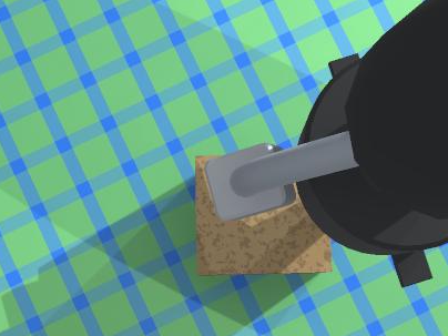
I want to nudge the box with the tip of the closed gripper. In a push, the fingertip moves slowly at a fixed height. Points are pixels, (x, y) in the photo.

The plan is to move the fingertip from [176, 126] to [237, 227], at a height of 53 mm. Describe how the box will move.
It slides, and turns counterclockwise by about 30° (seen from above).
